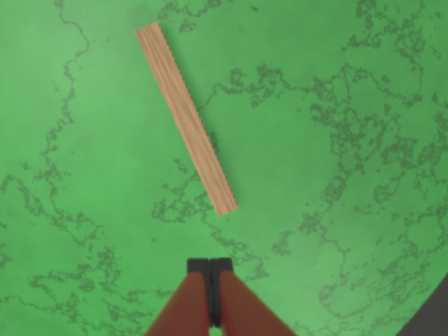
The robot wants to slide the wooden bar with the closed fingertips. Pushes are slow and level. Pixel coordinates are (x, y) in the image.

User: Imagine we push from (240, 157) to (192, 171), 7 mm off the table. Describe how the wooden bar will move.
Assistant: It slides, and turns clockwise by about 20° (seen from above).
